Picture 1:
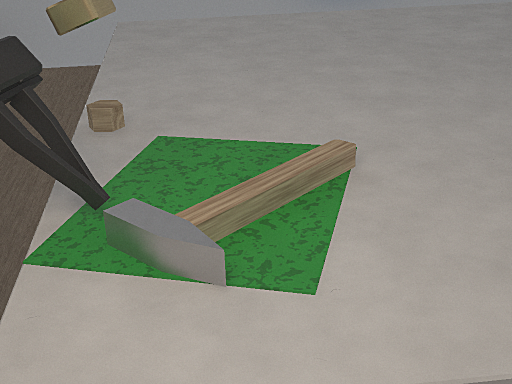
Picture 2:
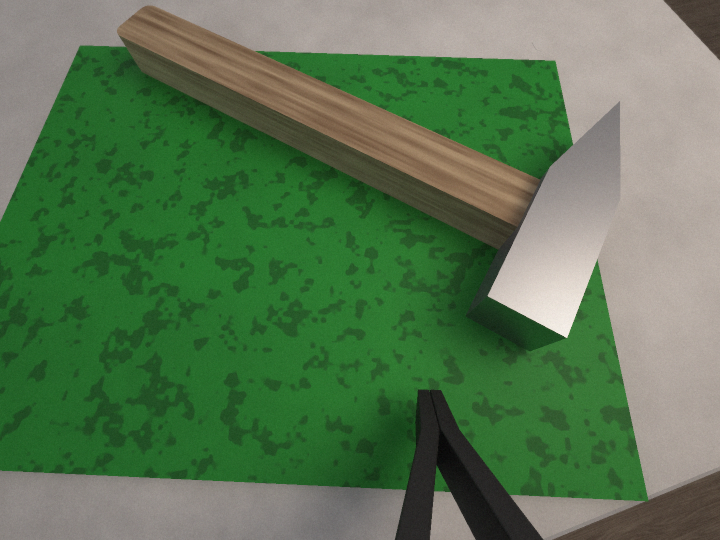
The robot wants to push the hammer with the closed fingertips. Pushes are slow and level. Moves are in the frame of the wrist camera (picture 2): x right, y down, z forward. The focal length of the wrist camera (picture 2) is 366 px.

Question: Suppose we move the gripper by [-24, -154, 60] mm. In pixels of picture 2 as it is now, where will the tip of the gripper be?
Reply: [362, 77]

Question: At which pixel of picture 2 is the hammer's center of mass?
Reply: [519, 218]

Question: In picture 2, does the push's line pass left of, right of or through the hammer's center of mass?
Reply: Left of it

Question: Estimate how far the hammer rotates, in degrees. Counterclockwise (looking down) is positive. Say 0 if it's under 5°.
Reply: -26
